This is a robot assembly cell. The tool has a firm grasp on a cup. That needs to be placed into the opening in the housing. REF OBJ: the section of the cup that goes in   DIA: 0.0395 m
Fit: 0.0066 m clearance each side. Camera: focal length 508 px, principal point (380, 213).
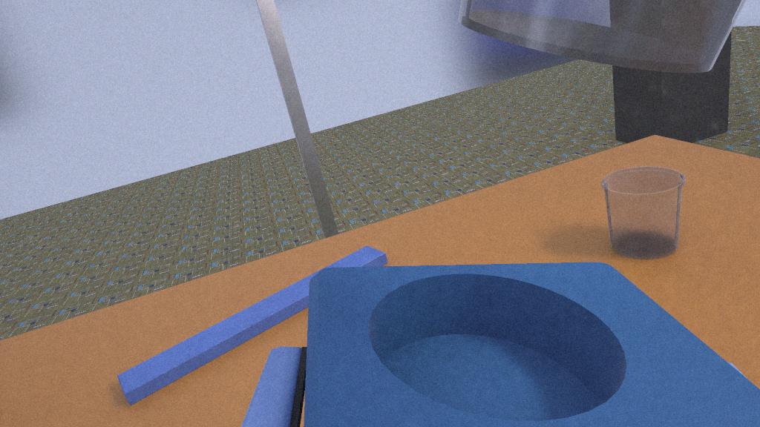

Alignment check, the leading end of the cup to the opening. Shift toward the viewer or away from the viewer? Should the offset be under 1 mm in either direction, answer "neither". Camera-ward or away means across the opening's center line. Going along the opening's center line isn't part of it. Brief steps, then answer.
Leading end at (577, 39), opening at (491, 330)
Gap along the axis ≈ 59.3 mm
Pushed straight in, it lands at (528, 346)
Its miss has a component of 8.1 px toward the viewer
Scale that way ≈ 2.63 px/mm
Offset = 8.1 / 2.63 = 3.1 mm
=> Away
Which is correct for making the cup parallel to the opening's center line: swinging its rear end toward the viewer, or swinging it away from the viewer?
Away
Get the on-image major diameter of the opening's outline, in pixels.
261 px
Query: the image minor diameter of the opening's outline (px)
140 px
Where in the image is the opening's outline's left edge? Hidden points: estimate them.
(374, 307)
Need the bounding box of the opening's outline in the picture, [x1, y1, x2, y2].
[368, 274, 625, 420]
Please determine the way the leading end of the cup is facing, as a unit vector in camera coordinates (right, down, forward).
[-0.13, 0.87, 0.48]
